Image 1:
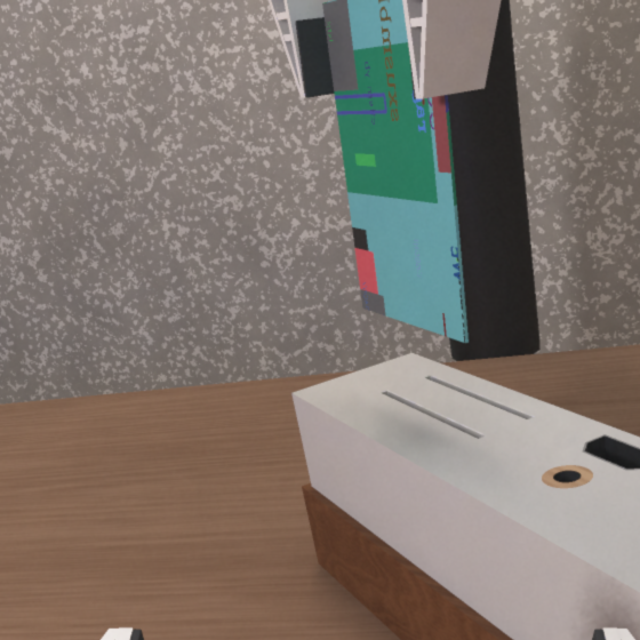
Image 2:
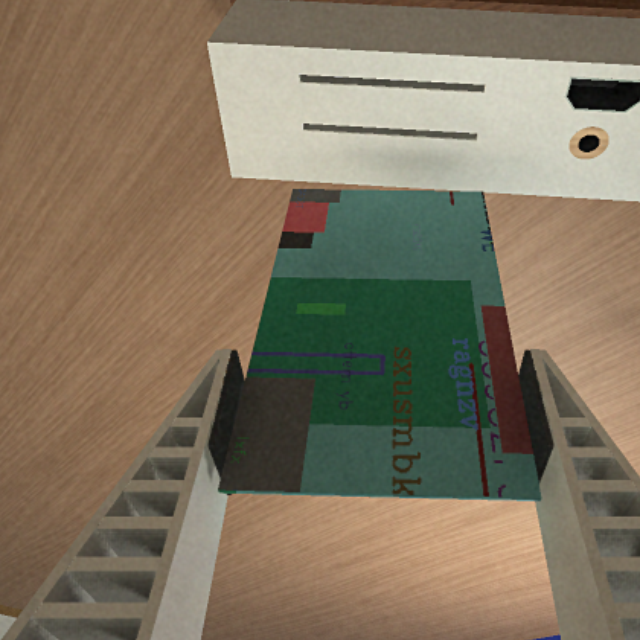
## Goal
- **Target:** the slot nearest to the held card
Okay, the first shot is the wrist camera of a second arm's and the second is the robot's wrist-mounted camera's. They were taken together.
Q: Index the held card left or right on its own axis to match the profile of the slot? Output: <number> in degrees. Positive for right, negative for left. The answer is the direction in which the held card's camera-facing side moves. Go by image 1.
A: -2
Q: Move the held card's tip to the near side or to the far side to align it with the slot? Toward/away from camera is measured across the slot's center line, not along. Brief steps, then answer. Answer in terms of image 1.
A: Image 1: tip at [411, 324], slot at [428, 412]
Image 2: tip at [387, 191], slot at [389, 132]
Let g be the gap along the axis, d the offset away from image 1's camera, and s the offset to the right in image 1
s ≈ -1.2 mm
In image 1 it looks 25.6 mm out along the axis: 0.93 g + 0.37 d = 25.6
In image 2 it looks 1.0 mm across the axis (right is positive): -0.89 d + 0.45 s = 1.0
Solving: g = 28.2 mm, d = -1.7 mm
Answer: far side
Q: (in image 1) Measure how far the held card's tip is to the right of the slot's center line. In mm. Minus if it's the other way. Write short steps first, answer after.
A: Tip at [411, 324], slot at [428, 412]
Gap along the axis ≈ 28.2 mm
Pushed straight in, it lands at [424, 414]
Its miss has a component of 3.9 px left
Scale that way ≈ 3.35 px/mm
Offset = 3.9 / 3.35 = 1.2 mm
Answer: -1.2
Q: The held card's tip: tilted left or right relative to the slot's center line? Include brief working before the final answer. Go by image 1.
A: Tip at [411, 324]
50 mm back along its center line: [390, 142]
If it were straight, that would be at [383, 143]
The difference has a component of 7.6 px right
At about 3.8 px/mm, that's 7.6 / 3.8 = 2.0 mm
Its tail end leans asin(2.0 / 50) = 2° that way, so its tip points left
Answer: left
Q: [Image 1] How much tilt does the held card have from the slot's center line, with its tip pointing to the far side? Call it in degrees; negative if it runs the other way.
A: 1
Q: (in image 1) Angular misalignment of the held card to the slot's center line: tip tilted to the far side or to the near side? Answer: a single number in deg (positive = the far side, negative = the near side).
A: 1
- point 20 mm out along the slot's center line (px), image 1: [419, 348]
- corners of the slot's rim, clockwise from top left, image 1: [380, 392], [387, 390], [485, 435], [478, 438]
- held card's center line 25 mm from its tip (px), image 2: [385, 250]
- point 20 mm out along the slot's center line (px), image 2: [386, 168]
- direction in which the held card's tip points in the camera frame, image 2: [0.03, -0.64, 0.76]
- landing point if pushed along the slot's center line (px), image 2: [392, 137]
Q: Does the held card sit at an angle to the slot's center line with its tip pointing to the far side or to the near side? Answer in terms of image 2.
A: far side
